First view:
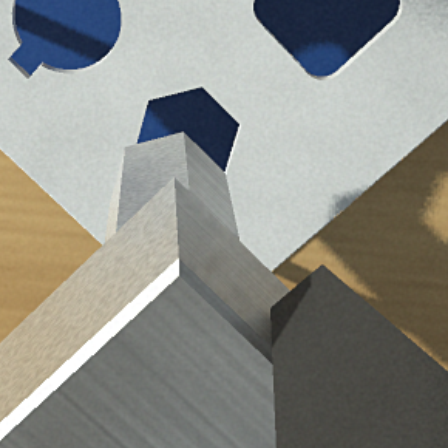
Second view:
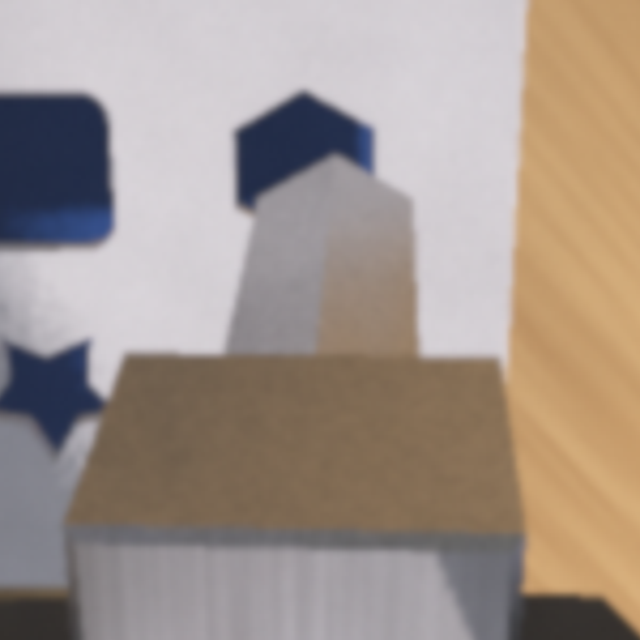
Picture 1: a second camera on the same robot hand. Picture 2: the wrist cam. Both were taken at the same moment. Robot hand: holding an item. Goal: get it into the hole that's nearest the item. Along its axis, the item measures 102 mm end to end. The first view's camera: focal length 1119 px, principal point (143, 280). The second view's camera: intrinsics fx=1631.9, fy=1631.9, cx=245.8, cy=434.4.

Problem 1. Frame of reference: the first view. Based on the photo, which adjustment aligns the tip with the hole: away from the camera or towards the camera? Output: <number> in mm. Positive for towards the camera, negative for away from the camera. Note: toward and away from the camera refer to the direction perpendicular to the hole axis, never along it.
2
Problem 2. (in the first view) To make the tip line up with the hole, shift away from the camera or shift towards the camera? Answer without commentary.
towards
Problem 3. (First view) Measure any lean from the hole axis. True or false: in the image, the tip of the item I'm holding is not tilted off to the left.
False
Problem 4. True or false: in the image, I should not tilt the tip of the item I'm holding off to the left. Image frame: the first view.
True
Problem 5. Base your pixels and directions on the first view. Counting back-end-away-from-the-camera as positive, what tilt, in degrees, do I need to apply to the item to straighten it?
2 degrees
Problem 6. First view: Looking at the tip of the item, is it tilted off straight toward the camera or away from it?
Away
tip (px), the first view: (167, 188)
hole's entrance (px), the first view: (187, 139)
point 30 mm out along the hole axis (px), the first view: (184, 183)
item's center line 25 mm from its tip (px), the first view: (168, 230)
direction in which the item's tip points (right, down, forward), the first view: [0.01, -0.36, 0.93]
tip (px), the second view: (335, 240)
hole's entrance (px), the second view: (304, 169)
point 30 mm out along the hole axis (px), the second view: (306, 242)
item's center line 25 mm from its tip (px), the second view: (328, 315)
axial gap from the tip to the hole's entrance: 27 mm
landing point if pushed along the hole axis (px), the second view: (330, 174)
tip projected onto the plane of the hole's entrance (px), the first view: (171, 148)
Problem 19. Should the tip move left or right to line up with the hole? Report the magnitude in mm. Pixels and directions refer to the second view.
4 mm left
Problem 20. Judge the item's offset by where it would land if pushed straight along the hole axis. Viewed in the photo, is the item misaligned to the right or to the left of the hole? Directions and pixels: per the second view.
Right
